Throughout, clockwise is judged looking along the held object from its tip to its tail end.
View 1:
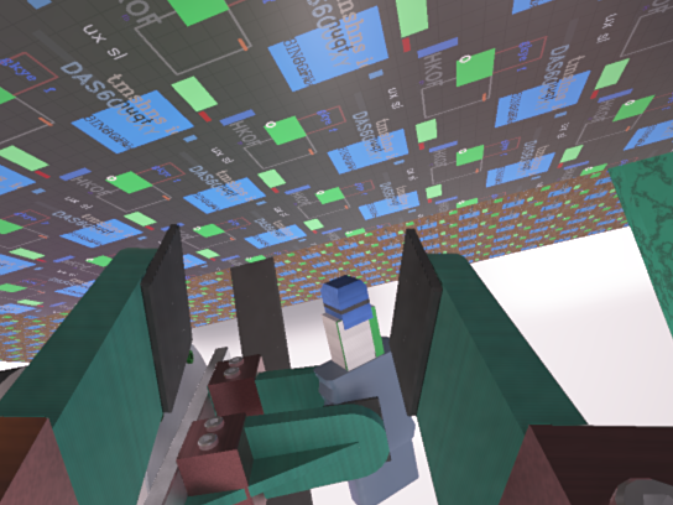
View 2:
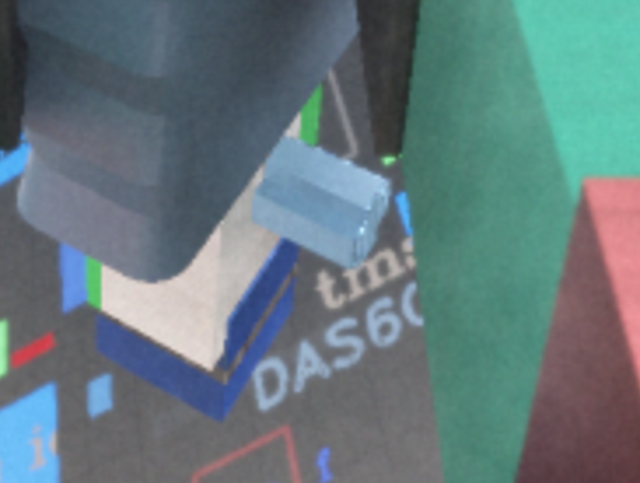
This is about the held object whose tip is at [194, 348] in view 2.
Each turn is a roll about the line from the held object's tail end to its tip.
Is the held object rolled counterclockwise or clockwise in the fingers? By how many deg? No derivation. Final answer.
30 deg counterclockwise
